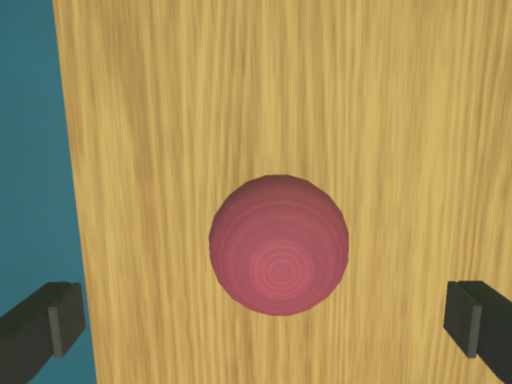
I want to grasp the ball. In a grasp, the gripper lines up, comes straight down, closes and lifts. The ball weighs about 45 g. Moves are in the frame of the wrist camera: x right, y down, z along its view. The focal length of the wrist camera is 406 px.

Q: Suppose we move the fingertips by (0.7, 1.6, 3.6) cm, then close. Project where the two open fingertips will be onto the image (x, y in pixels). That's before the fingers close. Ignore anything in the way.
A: (144, 320) and (418, 319)

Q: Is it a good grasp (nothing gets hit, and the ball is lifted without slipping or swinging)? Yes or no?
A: No

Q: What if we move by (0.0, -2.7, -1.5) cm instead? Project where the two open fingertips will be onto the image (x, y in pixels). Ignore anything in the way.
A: (58, 212) and (473, 209)

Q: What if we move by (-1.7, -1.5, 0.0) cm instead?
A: (25, 254) and (385, 252)

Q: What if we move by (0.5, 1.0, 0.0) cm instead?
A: (101, 341) and (461, 340)
